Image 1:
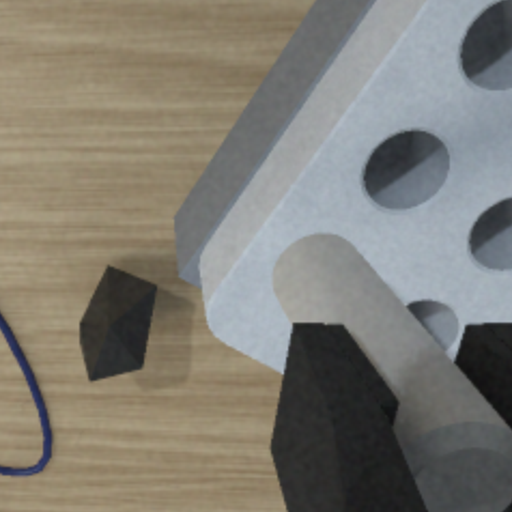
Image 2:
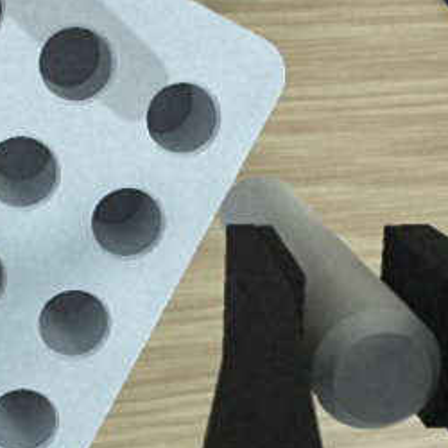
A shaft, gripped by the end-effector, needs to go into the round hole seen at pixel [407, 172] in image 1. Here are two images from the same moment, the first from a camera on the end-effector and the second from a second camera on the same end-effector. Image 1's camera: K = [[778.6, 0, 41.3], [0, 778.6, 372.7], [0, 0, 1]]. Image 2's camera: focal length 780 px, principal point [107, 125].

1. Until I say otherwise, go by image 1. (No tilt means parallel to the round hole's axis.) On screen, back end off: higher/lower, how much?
Higher, 2°

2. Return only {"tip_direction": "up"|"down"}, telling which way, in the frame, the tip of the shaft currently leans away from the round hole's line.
{"tip_direction": "down"}

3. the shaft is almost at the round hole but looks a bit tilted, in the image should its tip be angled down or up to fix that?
its tip should be angled up.

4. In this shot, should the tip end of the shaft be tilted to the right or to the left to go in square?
It should be tilted to the right.

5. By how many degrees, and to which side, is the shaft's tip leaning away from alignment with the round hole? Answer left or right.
4 degrees, left

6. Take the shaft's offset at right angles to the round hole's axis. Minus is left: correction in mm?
21 mm

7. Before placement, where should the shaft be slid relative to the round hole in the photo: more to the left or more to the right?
It should be slid more to the right.

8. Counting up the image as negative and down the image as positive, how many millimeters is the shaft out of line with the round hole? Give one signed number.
+10 mm
